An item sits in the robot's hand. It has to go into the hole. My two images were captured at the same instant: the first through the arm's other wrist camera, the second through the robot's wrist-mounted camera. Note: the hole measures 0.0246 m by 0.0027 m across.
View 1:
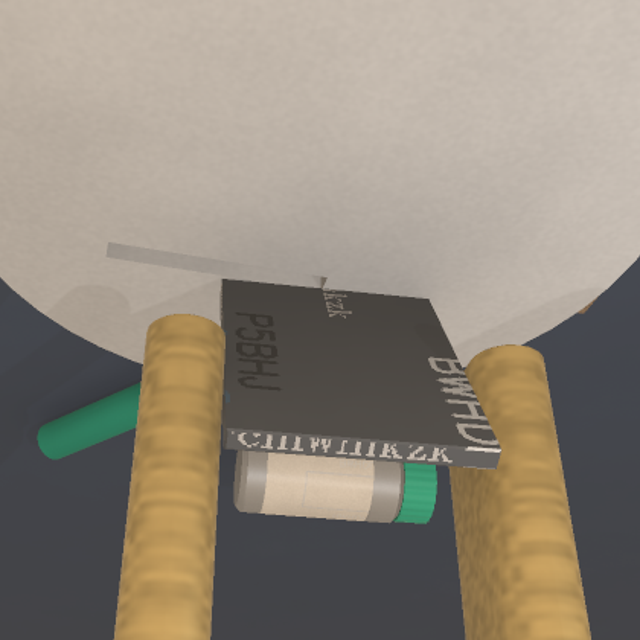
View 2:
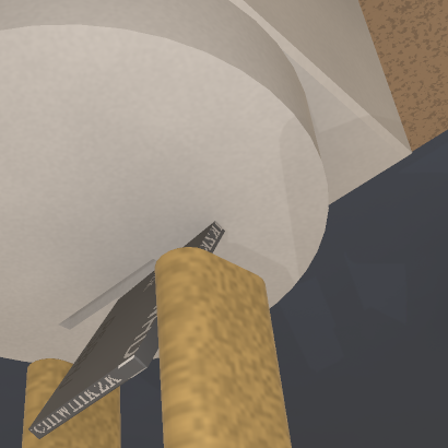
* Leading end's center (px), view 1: [325, 296]
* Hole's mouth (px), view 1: [218, 267]
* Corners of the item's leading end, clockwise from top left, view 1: [221, 277], [428, 298], [424, 314], [220, 294]
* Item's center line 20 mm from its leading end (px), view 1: [347, 381]
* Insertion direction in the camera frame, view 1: [0.01, -0.83, 0.56]
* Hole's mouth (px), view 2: [108, 296]
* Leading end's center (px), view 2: [168, 267]
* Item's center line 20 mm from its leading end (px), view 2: [119, 343]
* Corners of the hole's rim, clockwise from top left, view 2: [58, 324], [153, 258], [165, 265], [69, 329]
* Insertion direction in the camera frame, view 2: [0.01, -0.83, 0.56]
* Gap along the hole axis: 0.06 cm
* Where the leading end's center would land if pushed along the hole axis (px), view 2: [168, 264]
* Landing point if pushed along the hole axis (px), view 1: [325, 292]
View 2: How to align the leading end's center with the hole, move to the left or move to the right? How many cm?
Left, 0.98 cm
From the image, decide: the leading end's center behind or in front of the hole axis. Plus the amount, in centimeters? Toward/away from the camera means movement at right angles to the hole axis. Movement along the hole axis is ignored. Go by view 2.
In front, 0.83 cm
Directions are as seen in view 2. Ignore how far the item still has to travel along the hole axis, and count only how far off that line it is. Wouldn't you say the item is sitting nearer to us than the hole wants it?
Yes
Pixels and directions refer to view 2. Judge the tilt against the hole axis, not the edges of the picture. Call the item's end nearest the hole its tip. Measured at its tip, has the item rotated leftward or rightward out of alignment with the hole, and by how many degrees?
Rightward, 23°
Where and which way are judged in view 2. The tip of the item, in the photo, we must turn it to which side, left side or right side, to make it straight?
left
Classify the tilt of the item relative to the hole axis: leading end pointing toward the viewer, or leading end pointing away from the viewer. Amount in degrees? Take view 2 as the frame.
Away, 19°
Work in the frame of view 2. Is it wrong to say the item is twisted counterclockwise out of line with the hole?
No
